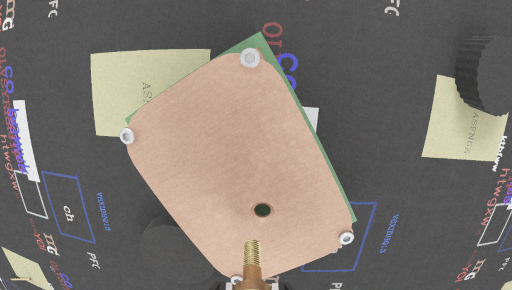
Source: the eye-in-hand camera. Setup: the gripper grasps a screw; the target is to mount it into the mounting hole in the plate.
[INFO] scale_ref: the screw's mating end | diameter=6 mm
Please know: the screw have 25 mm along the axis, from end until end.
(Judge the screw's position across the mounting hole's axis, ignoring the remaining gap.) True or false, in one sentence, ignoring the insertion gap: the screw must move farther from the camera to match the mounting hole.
False, it must not move farther from the camera.
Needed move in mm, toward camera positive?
7.4 mm
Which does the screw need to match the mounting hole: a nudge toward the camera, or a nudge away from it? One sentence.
It needs a nudge toward the camera.
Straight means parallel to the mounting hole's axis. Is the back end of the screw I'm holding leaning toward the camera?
No.
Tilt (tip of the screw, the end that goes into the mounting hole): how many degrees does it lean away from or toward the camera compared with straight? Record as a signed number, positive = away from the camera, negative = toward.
-3°
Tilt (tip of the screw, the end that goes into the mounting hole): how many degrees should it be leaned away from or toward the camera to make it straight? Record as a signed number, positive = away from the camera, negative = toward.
3°
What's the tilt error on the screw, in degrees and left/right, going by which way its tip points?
3° left
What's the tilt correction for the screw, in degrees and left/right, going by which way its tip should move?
3° right
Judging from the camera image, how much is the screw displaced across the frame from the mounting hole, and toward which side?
2.7 mm toward the left
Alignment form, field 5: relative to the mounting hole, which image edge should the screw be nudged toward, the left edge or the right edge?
Right edge
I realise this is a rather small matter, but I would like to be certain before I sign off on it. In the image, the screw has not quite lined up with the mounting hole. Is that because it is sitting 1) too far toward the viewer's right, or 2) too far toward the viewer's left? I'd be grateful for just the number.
2
